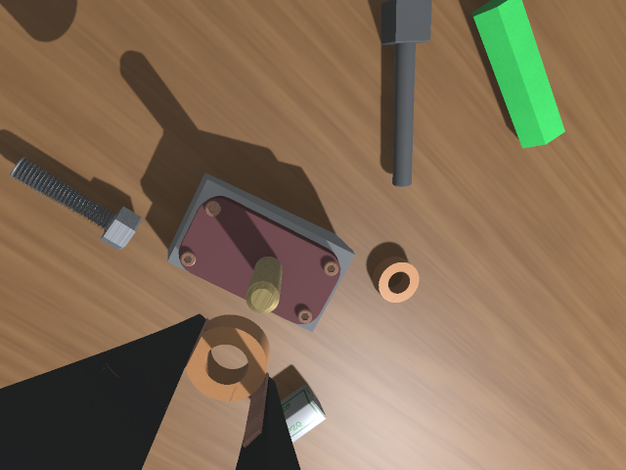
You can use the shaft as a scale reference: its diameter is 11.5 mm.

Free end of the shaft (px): [262, 299]
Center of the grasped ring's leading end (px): [231, 350]
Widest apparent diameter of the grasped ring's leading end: 77 px
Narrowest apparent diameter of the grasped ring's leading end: 70 px
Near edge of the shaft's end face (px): [264, 288]
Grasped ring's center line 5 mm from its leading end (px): [228, 358]
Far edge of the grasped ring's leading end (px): [223, 383]
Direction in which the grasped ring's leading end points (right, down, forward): [0.02, -0.24, 0.97]
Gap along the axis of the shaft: 22.4 mm
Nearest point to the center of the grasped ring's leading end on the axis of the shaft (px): [256, 323]
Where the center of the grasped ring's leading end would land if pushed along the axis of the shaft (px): [240, 323]
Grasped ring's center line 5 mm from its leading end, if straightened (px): [229, 357]
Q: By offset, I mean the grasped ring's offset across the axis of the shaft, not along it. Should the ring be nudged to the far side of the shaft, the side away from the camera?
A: No
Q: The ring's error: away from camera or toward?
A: Away from the camera.
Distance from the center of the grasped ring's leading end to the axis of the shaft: 11.2 mm
